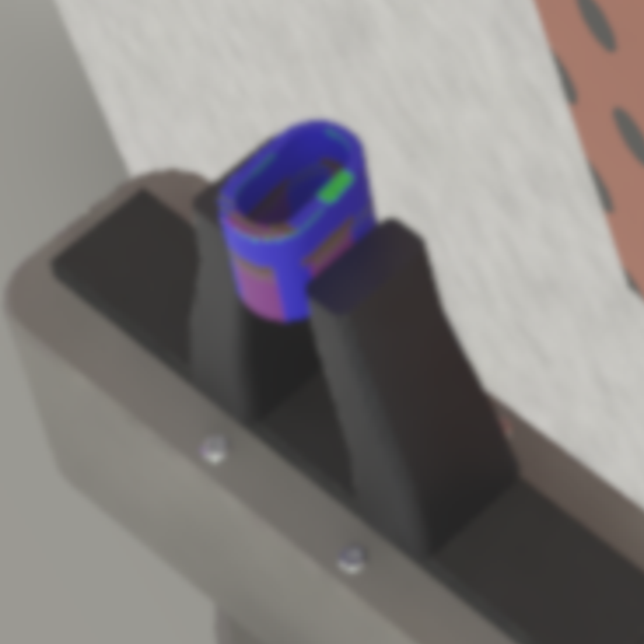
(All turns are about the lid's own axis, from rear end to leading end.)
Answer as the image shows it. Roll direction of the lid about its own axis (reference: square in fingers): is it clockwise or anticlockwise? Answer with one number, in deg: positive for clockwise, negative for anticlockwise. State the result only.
-5
